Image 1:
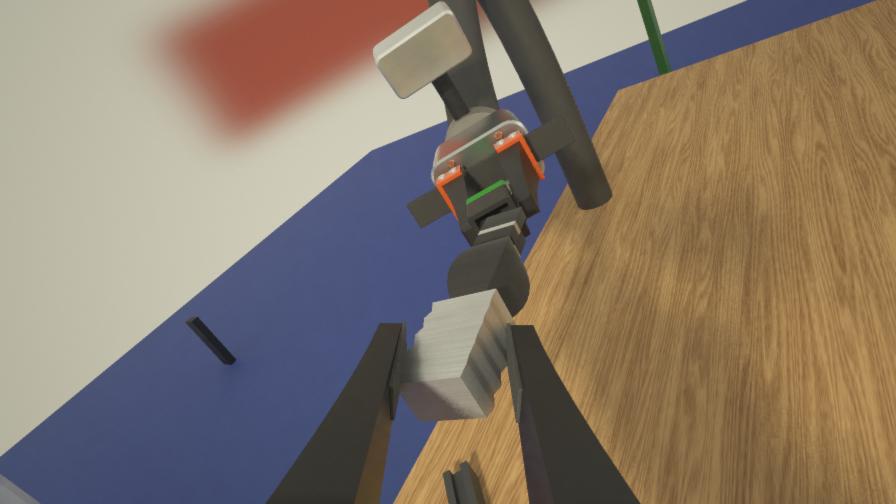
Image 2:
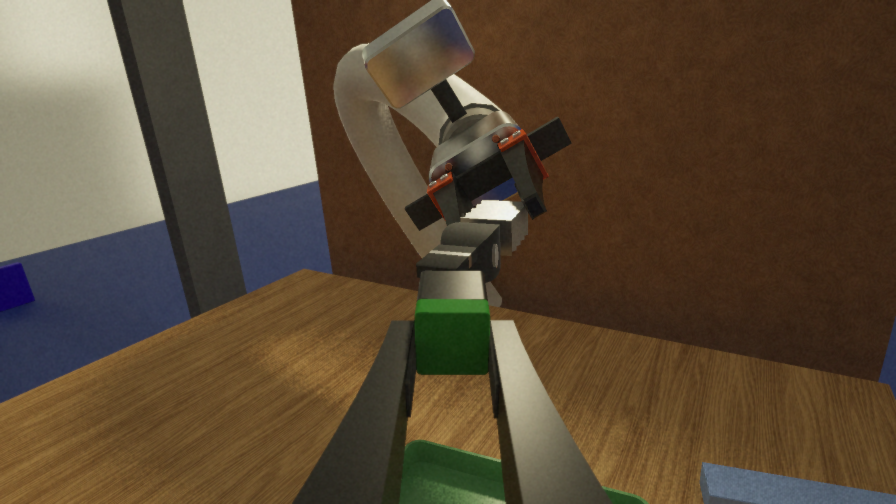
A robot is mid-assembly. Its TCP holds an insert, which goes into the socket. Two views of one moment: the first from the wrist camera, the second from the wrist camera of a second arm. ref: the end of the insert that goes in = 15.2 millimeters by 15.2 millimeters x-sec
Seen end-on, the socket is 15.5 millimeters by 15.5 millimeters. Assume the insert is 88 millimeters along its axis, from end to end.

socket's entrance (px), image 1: (499, 226)
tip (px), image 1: (512, 227)
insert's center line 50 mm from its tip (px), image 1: (478, 307)
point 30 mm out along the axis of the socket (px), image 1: (506, 255)
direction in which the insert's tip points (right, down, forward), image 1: [0.33, -0.55, 0.77]
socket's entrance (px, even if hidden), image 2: (452, 298)
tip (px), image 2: (436, 287)
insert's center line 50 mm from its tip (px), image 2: (483, 239)
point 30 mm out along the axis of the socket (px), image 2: (452, 260)
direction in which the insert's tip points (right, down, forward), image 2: [-0.39, 0.34, -0.86]
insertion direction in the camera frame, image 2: [-0.02, 0.38, -0.92]
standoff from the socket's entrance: 7.9 mm
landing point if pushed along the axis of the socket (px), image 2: (436, 298)
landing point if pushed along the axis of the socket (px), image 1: (510, 220)

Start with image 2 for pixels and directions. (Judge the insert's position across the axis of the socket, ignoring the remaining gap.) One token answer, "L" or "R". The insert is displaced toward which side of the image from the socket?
L

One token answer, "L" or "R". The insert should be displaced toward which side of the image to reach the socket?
R

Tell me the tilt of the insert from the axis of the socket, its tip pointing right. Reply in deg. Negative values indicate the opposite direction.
-22

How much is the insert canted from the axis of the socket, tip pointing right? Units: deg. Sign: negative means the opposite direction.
-22

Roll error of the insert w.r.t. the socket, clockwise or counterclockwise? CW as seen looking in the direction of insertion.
clockwise

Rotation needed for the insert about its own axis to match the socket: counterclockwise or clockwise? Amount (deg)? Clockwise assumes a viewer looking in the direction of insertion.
counterclockwise, 4°

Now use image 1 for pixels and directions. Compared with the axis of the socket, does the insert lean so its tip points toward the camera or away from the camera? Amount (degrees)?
toward, 7°
